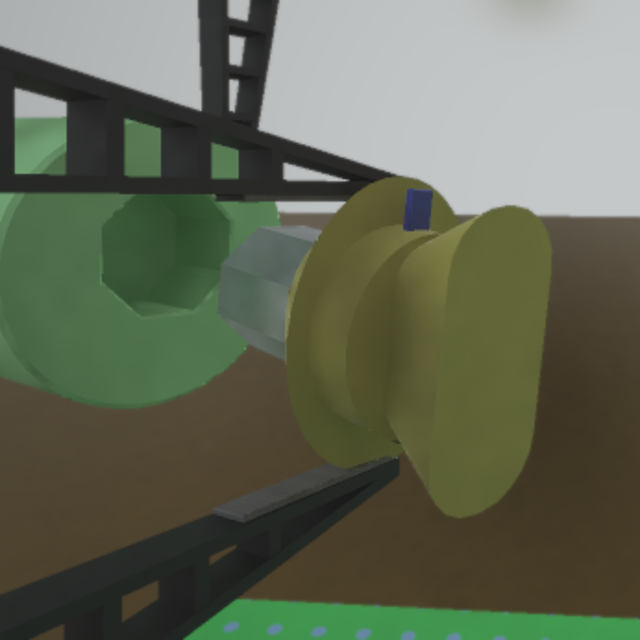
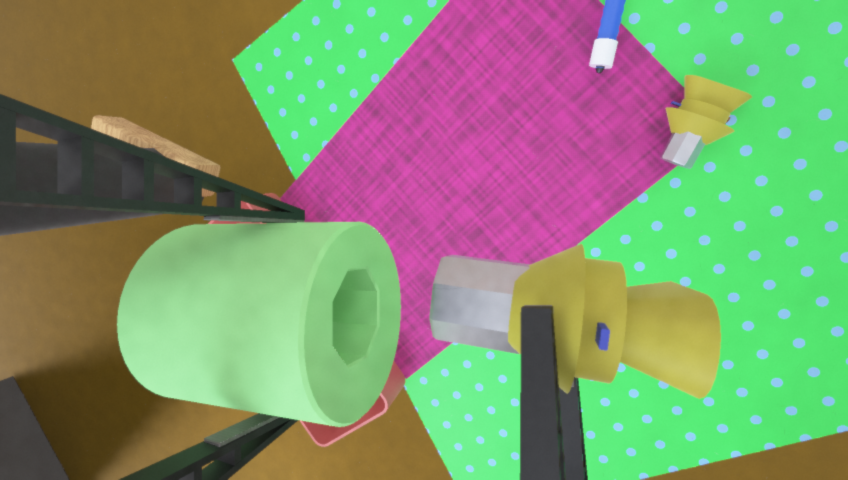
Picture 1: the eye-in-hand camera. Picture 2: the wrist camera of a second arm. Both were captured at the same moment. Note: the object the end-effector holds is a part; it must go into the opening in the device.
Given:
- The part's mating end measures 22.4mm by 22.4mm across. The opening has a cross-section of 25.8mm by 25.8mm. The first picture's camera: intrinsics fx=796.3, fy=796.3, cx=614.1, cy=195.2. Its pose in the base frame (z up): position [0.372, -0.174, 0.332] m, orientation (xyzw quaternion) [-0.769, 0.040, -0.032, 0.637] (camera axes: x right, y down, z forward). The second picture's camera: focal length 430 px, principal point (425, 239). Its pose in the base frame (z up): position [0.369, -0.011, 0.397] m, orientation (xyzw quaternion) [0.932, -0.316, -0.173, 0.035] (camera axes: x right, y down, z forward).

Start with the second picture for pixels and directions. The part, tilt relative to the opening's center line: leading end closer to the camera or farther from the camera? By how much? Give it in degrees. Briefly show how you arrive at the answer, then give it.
If it were straight, the part would be seen about 72° from end-on
It's seen about 78° from end-on
Its rear end leans 78 - 72 = 6° farther from the camera, so its leading end points closer to the camera
Answer: 6° closer
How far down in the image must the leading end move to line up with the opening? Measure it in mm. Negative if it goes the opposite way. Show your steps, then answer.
Leading end at (440, 295), opening at (358, 315)
Gap along the axis ≈ 23.1 mm
Pushed straight in, it lands at (366, 291)
Its miss has a component of 24.1 px up in the image
Scale that way ≈ 3.49 px/mm
Offset = 24.1 / 3.49 = 6.9 mm
Answer: 6.9
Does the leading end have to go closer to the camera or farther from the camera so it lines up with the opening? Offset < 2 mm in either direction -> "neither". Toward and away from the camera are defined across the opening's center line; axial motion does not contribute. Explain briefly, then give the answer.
The second picture: leading end at (440, 295), opening at (358, 315)
The first picture: leading end at (274, 282), opening at (172, 249)
Let g be the gap along the axis, d the offset away from the second picture's camera, and s the offset downward in the second picture
s ≈ -6.9 mm
In the second picture it looks 22.0 mm out along the axis: 0.88 g + 0.48 d + 0.01 s = 22.0
In the first picture it looks 3.7 mm across the axis (down is positive): 1.0 d + 0.01 s = 3.7
Solving: g = 23.0 mm, d = 3.8 mm
Answer: closer
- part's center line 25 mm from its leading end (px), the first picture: (352, 310)
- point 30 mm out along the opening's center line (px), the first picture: (270, 262)
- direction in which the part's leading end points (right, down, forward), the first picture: [-0.80, -0.13, 0.59]
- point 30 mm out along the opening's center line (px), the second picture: (460, 322)
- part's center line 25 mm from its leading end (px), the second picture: (533, 309)
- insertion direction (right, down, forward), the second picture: [-0.94, 0.00, 0.35]
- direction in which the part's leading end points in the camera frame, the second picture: [-0.96, -0.11, 0.26]
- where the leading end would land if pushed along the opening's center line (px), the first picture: (200, 271)
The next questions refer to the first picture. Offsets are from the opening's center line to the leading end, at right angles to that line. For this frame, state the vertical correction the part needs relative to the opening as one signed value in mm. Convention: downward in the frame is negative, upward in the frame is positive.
+3.6 mm
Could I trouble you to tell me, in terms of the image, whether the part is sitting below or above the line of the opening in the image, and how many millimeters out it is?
Below, 3.6 mm
